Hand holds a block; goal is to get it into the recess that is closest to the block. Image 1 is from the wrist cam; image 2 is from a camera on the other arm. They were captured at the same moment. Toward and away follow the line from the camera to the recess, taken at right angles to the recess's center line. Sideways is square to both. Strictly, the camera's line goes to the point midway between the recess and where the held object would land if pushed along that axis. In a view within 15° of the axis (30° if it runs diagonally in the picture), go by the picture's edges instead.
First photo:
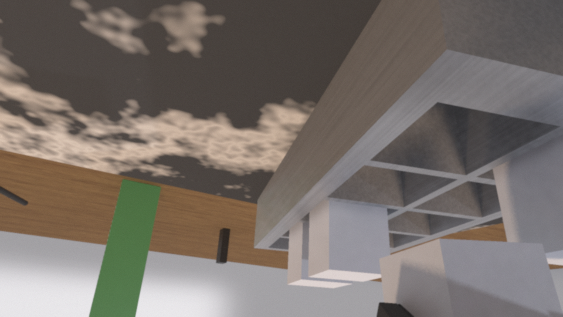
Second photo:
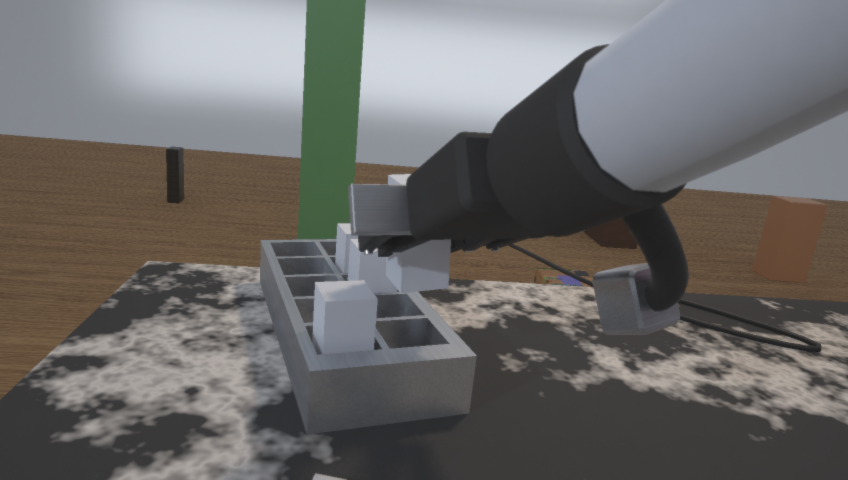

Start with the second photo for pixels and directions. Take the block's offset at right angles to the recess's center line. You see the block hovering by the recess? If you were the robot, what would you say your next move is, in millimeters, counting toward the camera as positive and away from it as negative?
+4.3 mm
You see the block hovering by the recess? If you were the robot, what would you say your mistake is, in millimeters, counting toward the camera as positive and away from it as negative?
-4.3 mm
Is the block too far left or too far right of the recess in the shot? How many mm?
Right, 0.9 mm
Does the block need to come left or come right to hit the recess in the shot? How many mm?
Left, 0.9 mm
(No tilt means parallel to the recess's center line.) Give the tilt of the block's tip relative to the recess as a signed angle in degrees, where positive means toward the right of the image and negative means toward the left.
+3°
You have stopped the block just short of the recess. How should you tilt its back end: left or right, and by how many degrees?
Right, 3°
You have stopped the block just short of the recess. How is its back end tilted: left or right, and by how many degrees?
Left, 3°
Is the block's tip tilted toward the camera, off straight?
No.
